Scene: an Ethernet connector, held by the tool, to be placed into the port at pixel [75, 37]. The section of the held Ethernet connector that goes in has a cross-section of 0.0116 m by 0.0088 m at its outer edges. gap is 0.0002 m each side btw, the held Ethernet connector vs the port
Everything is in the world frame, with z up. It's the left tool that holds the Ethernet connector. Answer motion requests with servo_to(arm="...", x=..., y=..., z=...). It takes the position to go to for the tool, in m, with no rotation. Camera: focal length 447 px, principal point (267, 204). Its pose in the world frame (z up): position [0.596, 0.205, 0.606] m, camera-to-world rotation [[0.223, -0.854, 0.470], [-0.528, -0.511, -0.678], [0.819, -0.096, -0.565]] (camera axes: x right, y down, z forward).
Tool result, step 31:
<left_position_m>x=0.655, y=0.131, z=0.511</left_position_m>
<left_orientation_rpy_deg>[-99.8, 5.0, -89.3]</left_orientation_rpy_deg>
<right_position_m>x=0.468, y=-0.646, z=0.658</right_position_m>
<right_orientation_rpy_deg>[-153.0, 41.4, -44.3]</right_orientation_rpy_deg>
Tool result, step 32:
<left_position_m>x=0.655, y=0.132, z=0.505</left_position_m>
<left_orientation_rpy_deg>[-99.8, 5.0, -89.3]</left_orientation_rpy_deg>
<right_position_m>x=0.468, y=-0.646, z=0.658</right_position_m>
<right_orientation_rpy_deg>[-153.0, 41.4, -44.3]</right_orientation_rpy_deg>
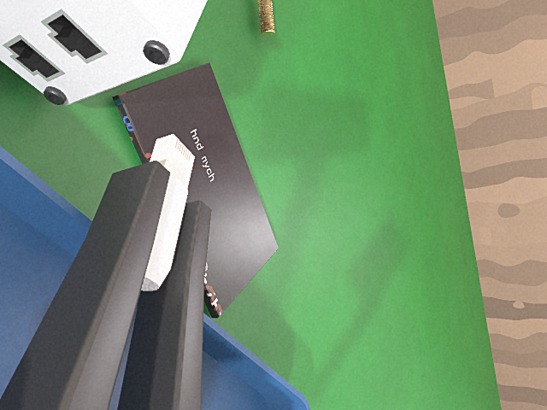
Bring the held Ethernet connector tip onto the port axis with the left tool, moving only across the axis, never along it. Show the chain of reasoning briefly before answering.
Now at x=0.655, y=0.132, z=0.505
Move by x=0.000, y=0.043, z=0.004
x: 0.655 + 0.000 = 0.655
y: 0.132 + 0.043 = 0.175
z: 0.505 + 0.004 = 0.509
=> servo_to(arm="left", x=0.655, y=0.175, z=0.509)
